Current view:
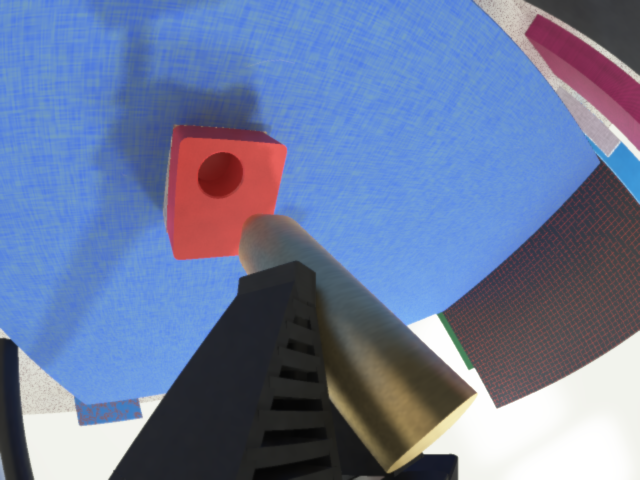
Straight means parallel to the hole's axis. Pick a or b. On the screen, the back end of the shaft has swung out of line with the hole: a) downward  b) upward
b
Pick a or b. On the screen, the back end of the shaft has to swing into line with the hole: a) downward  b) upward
a
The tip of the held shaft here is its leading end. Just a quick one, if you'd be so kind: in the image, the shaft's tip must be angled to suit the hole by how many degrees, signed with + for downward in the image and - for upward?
-2°
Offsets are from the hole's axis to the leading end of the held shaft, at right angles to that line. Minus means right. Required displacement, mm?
-1.3 mm
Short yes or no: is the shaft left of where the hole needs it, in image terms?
Yes
